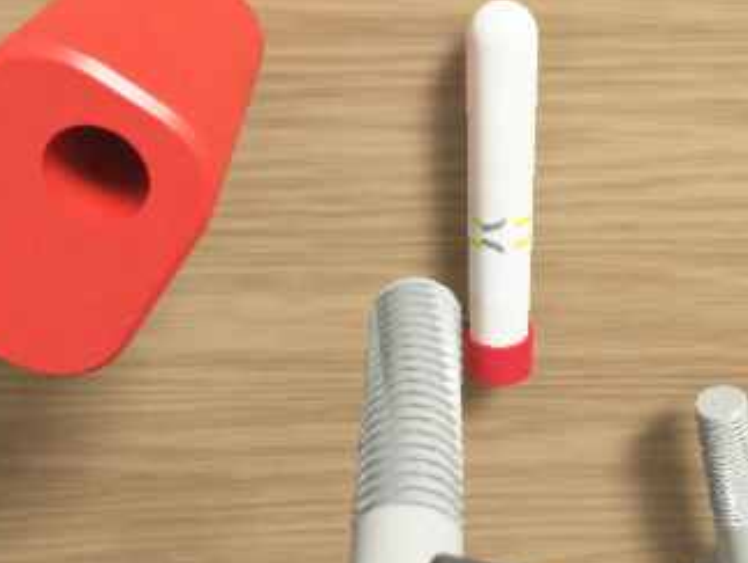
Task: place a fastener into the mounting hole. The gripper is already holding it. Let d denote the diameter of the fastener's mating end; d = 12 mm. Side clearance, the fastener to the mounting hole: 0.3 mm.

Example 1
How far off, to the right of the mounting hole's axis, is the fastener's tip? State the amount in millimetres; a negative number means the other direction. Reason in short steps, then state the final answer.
Leading end at (416, 311), mounting hole at (96, 175)
Gap along the axis ≈ 4.6 mm
Pushed straight in, it lands at (414, 293)
Its miss has a component of 334.7 px to the right
Scale that way ≈ 8.03 px/mm
Offset = 334.7 / 8.03 = 41.7 mm
Answer: 41.7

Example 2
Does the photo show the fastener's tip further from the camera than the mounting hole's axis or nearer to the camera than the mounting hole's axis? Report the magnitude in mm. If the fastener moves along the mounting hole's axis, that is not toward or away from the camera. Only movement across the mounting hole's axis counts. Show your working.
Leading end at (416, 311), mounting hole at (96, 175)
Gap along the axis ≈ 4.6 mm
Pushed straight in, it lands at (414, 293)
Its miss has a component of 40.9 px further from the camera
Scale that way ≈ 7.02 px/mm
Offset = 40.9 / 7.02 = 5.8 mm
Answer: Further, 5.8 mm

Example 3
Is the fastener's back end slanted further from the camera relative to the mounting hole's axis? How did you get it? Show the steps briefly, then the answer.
Leading end at (416, 311)
30 mm back along its center line: (408, 493)
If it were straight, that would be at (429, 457)
The difference has a component of 43.3 px further from the camera
At about 7.38 px/mm, that's 43.3 / 7.38 = 5.9 mm
Its back end leans asin(5.9 / 30) = 11° that way, so its leading end points nearer to the camera
Answer: Yes

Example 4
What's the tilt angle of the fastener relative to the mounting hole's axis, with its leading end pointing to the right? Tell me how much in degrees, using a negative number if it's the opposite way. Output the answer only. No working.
1
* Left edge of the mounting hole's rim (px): (41, 162)
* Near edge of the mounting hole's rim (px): (100, 126)
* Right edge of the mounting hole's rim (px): (149, 188)
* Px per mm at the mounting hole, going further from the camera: 7.6
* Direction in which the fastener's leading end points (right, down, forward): [0.00, -0.73, 0.68]
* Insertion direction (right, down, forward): [-0.08, -0.59, 0.80]
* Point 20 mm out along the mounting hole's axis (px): (49, 251)
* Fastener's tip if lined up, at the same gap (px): (87, 190)
